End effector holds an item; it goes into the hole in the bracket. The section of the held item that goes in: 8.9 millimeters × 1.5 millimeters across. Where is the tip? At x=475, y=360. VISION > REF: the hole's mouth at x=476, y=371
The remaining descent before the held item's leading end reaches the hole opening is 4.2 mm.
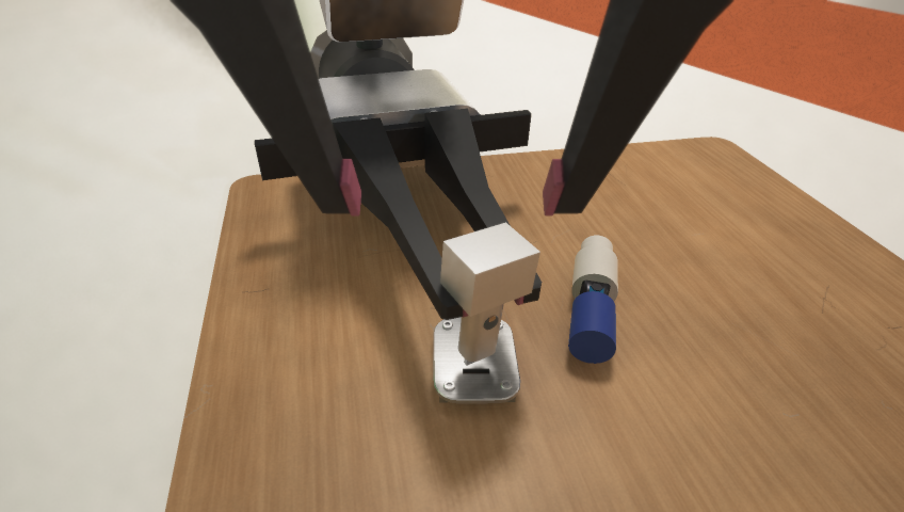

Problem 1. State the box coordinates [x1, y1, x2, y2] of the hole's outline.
[463, 368, 489, 373]

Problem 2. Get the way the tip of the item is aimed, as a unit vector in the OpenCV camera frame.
[-0.07, 0.79, 0.60]

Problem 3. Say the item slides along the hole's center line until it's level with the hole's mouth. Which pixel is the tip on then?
x=474, y=368

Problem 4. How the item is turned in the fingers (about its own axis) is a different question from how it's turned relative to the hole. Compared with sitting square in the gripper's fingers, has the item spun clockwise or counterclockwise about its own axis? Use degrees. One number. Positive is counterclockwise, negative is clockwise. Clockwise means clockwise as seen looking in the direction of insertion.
13

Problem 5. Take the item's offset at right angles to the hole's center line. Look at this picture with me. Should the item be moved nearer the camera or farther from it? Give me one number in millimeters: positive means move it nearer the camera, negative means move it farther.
+1.4 mm

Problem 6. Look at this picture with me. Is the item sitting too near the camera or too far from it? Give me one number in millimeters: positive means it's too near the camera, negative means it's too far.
-1.4 mm

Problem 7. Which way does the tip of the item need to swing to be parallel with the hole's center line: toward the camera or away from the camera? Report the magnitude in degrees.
Away, 1 degree

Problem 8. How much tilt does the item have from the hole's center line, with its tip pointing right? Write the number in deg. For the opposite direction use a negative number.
-3

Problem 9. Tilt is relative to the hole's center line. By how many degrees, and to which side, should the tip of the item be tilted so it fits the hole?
3° to the right

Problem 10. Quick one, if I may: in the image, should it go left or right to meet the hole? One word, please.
right

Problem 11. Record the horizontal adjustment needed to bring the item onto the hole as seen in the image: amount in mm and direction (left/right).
0.7 mm right

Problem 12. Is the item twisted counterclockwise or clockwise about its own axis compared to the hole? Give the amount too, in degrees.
Counterclockwise, 30 degrees

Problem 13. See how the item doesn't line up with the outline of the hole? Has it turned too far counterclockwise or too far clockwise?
counterclockwise
